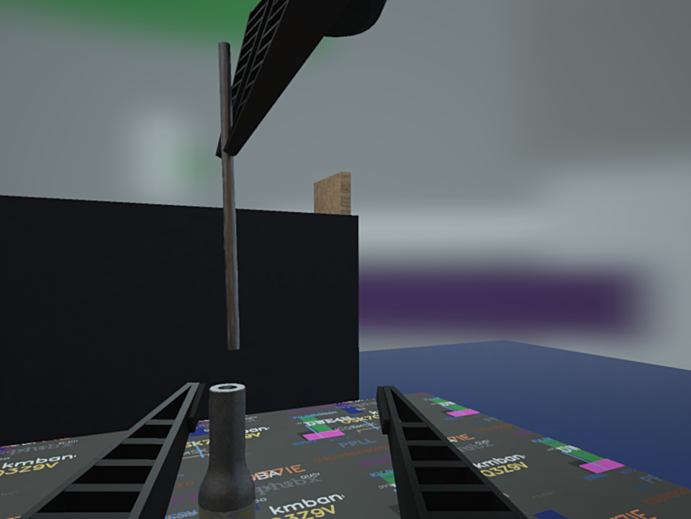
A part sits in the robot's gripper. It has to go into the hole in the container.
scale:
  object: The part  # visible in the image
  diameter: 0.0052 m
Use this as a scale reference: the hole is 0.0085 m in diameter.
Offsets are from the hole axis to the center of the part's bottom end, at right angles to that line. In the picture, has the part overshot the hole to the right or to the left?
It has overshot to the right.

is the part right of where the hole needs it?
yes

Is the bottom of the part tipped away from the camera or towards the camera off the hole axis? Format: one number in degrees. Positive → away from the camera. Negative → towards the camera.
-1

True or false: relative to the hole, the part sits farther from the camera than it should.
False

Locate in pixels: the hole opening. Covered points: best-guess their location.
[227, 387]

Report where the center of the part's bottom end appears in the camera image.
[233, 348]

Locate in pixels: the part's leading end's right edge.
[239, 348]

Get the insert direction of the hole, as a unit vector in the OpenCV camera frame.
[0.00, 1.00, -0.03]

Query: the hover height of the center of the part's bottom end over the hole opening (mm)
17 mm

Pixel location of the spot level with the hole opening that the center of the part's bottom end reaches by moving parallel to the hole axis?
[233, 389]

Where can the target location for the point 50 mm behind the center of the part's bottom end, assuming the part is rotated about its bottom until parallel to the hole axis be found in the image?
[234, 233]

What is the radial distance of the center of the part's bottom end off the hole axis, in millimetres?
4 mm
